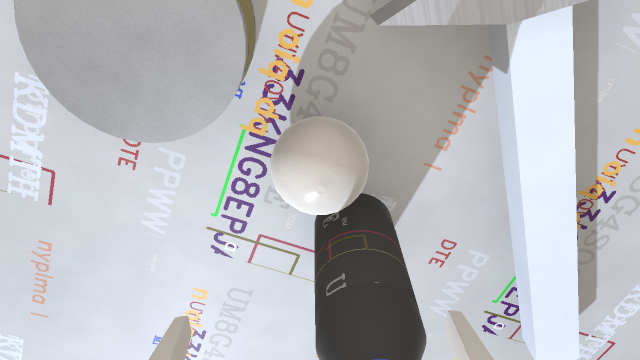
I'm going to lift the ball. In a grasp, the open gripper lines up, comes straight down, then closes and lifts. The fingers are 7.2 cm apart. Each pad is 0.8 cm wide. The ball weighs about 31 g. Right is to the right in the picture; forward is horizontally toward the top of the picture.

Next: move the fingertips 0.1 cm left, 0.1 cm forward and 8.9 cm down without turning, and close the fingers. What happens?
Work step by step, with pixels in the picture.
Open fingertips: (235, 175) and (391, 172)
Their height above the table: 2.9 cm
Way in: clear.
The fingers overlap it by 1.8 cm from their tips.
Width at the pads: 4.4 cm
Once gripped, the pads press on it about 10° from head-on.
Weight: about 31 g
Center of mass: (319, 165), 0.2 cm horizontally from the middle of where it's gripped
The pads can hold that.
Answer: It's held firmly, and lifts cleanly.

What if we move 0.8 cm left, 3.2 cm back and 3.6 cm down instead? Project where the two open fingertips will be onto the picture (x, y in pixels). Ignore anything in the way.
(204, 313) and (389, 309)

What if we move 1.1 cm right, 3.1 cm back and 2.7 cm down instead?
(249, 327) and (443, 323)

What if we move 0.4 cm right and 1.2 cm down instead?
(214, 295) and (450, 290)

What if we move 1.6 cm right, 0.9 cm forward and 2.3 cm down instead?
(254, 247) and (480, 242)

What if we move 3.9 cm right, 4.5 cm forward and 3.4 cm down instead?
(327, 128) and (566, 124)

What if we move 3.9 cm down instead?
(216, 241) and (417, 237)
